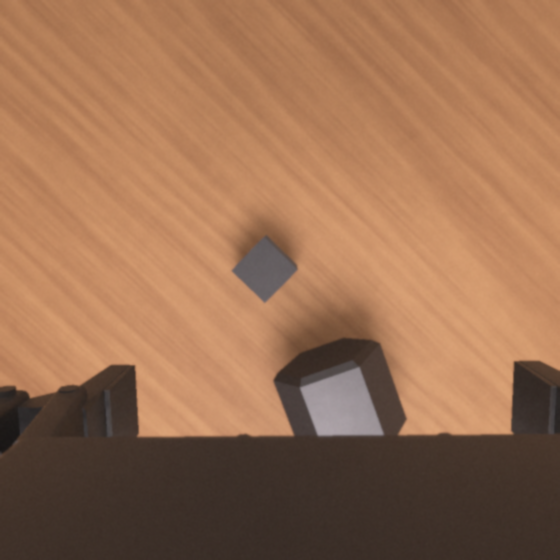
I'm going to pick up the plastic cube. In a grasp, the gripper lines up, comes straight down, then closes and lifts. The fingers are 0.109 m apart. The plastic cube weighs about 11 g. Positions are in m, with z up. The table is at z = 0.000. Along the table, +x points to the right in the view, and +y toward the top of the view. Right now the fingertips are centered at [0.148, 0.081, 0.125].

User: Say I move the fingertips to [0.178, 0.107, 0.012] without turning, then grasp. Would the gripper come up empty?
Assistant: Yes.
